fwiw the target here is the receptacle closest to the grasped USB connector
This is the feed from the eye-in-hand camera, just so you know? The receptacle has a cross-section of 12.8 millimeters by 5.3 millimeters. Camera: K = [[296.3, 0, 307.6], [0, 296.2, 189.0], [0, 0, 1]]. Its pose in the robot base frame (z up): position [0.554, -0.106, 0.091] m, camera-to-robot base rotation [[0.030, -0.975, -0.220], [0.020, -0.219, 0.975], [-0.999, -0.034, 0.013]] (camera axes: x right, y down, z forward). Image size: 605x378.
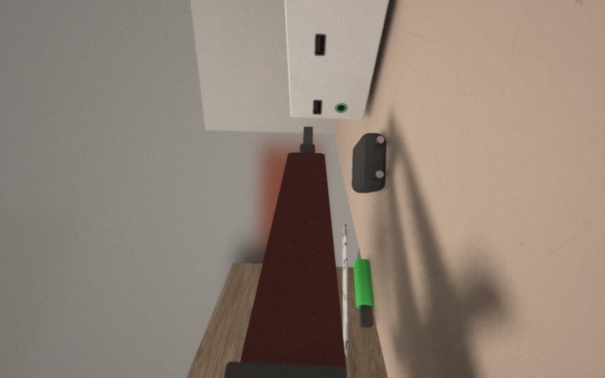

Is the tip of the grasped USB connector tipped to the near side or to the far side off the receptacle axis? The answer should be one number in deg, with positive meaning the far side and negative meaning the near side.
-5
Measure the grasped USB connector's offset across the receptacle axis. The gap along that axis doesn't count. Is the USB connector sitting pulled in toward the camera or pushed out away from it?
Pushed out away from the camera, 3.5 mm.
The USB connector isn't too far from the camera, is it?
Yes, it is.
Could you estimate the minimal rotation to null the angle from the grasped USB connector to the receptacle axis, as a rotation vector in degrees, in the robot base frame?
[0, 0, 5]
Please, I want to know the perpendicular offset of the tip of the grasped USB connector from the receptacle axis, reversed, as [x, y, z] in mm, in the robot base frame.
[2.5, -2.4, -4.8]
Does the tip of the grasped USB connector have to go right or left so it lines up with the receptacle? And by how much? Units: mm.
4.8 mm right
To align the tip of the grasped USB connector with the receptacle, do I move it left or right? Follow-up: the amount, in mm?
4.8 mm right
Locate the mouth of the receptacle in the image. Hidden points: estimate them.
(320,45)
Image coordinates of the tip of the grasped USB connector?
(308,134)
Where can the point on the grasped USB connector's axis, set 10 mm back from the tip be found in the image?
(307,150)
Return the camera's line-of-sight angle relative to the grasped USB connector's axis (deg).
51
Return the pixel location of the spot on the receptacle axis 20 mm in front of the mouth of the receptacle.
(319,64)
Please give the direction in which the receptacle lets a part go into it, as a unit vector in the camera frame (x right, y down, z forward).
[0.04, -0.83, 0.55]
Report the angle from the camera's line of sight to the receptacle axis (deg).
30
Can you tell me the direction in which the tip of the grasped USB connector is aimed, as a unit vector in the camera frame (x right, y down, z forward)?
[0.03, -0.88, 0.48]
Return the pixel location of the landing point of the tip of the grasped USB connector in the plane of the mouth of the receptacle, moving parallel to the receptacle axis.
(312,50)
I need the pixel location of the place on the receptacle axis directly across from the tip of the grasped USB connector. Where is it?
(318,129)
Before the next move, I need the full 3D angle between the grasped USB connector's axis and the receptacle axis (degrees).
5
